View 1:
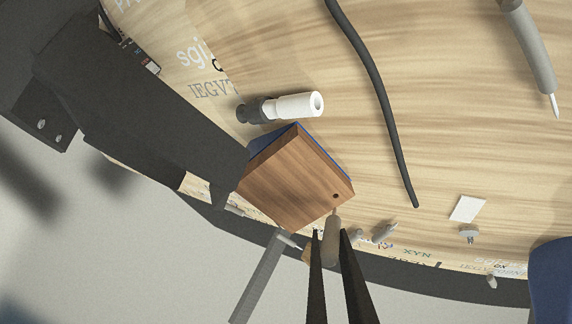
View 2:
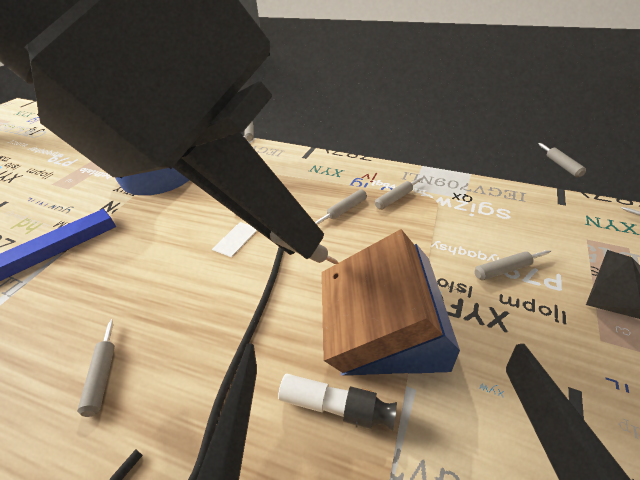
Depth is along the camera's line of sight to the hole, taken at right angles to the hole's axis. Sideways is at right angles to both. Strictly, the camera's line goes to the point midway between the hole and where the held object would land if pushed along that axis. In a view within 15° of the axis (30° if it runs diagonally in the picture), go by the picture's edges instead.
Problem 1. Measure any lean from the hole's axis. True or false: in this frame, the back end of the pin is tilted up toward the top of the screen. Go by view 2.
False

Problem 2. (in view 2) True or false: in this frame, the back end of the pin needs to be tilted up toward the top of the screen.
True

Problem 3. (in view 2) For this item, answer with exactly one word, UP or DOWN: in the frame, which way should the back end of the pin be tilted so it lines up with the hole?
UP

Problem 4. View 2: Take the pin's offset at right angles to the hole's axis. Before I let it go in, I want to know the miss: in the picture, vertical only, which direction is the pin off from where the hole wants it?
Up

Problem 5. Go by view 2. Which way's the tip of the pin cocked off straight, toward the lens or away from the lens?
Away
